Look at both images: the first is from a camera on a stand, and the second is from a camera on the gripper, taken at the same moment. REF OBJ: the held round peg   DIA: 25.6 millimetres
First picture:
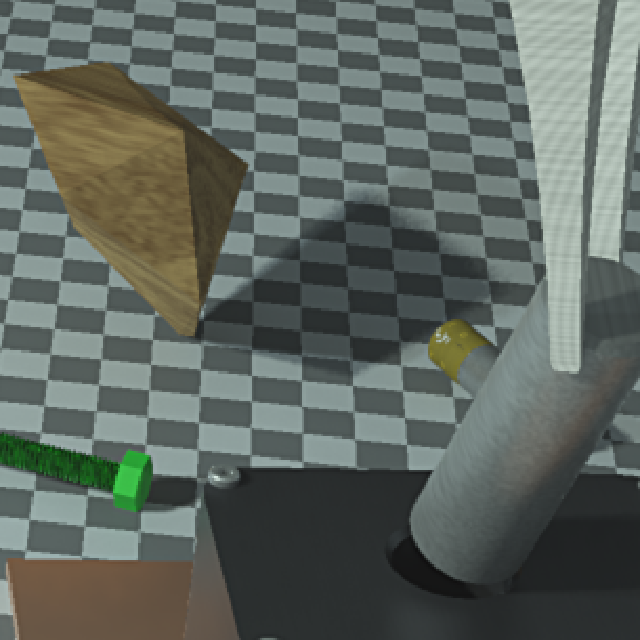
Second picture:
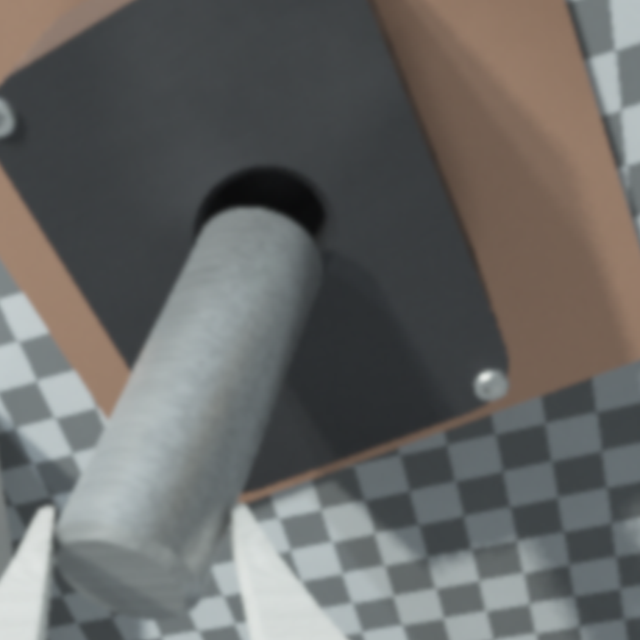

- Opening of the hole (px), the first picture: (453, 558)
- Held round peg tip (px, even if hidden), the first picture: (465, 539)
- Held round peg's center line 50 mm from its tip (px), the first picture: (551, 394)
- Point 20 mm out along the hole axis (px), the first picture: (467, 480)
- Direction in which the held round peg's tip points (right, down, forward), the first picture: [-0.23, 0.64, 0.74]
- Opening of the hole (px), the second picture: (264, 236)
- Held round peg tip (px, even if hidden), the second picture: (261, 256)
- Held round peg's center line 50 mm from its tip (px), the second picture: (181, 441)
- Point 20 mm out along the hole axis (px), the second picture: (260, 279)
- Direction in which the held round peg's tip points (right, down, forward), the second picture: [0.34, -0.77, 0.54]
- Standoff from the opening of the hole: 5.7 mm
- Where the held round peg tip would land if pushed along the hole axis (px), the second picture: (262, 244)
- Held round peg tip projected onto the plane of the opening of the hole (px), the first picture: (461, 561)
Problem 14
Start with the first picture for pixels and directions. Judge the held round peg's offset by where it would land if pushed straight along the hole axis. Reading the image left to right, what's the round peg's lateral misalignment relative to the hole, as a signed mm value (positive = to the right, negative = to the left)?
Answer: +1.6 mm
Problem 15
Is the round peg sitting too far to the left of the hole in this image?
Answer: No
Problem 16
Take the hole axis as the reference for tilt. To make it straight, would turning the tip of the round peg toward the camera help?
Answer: Yes
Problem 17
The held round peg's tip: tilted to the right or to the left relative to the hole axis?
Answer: Left
